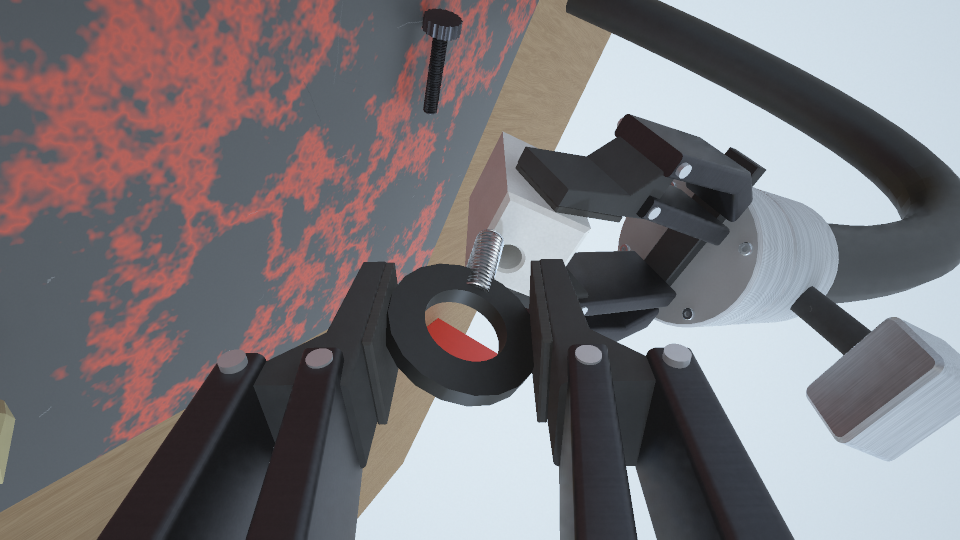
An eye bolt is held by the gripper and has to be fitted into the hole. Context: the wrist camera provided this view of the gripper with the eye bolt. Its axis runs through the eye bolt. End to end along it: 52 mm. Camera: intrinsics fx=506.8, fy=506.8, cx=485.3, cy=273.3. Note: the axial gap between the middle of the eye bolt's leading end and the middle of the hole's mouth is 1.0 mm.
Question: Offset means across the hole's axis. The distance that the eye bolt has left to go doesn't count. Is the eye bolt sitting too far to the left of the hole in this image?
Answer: Yes

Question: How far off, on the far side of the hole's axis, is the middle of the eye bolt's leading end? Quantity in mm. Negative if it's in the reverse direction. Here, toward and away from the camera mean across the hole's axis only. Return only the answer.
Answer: -7

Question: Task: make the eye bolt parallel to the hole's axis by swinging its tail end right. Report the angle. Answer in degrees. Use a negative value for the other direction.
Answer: 11

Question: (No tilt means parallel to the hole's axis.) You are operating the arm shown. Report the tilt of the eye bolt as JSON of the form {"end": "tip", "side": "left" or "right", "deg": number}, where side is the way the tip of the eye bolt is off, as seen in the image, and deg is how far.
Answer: {"end": "tip", "side": "right", "deg": 11}

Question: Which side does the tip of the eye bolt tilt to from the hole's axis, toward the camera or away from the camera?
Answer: Toward

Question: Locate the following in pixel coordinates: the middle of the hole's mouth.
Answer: (507, 258)

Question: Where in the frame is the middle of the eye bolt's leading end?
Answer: (490, 239)

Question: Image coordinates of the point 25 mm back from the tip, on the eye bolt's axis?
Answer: (471, 301)

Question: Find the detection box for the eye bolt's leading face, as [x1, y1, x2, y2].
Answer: [476, 228, 504, 250]

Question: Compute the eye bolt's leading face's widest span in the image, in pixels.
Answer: 28

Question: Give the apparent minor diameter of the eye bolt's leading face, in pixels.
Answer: 22

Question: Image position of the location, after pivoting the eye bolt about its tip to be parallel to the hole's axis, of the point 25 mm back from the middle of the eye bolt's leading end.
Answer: (491, 292)

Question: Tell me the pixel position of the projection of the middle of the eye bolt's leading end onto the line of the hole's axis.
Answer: (507, 260)

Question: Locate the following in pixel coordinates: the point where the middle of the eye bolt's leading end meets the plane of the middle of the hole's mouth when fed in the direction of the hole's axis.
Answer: (490, 238)

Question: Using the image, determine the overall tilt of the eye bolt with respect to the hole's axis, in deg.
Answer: 13
